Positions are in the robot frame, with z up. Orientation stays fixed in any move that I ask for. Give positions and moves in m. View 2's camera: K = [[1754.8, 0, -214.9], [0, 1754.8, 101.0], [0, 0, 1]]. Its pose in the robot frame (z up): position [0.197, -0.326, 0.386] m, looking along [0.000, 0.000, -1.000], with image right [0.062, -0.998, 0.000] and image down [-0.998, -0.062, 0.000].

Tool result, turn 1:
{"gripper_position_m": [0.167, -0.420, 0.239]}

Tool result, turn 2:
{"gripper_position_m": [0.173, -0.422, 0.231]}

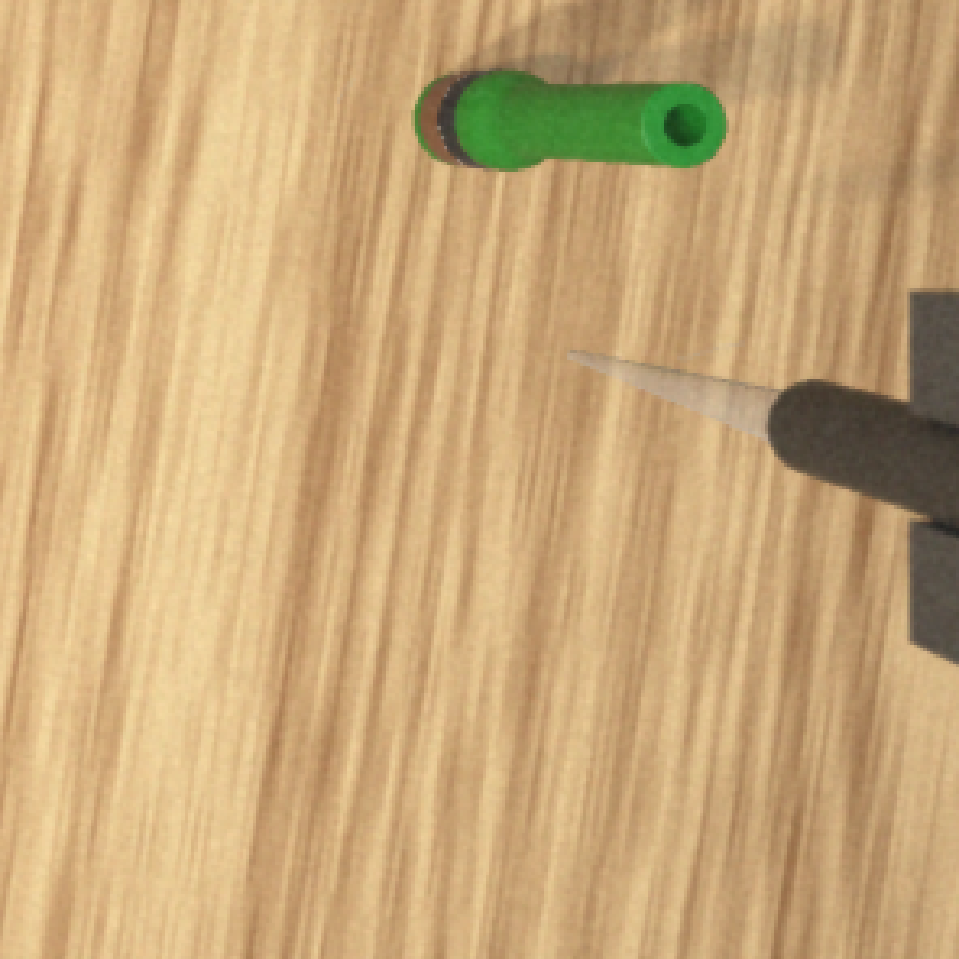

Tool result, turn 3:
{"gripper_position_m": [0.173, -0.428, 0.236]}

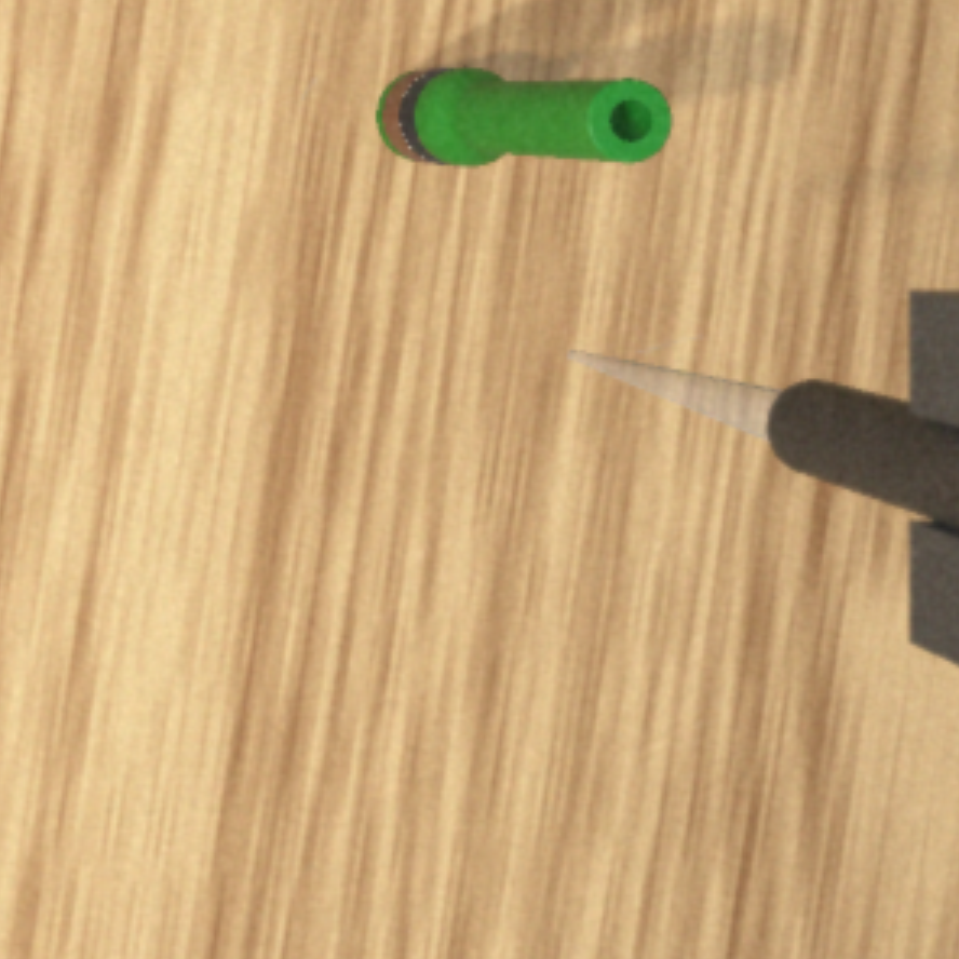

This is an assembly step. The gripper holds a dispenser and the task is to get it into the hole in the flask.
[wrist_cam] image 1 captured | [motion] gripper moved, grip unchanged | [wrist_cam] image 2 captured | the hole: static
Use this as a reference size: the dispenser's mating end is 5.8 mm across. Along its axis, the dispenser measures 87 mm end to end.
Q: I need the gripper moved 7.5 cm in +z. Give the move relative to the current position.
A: [0.000, 0.000, 0.075]
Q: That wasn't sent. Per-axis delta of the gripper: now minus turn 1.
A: [0.006, -0.008, -0.003]
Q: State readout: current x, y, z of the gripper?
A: [0.173, -0.428, 0.236]
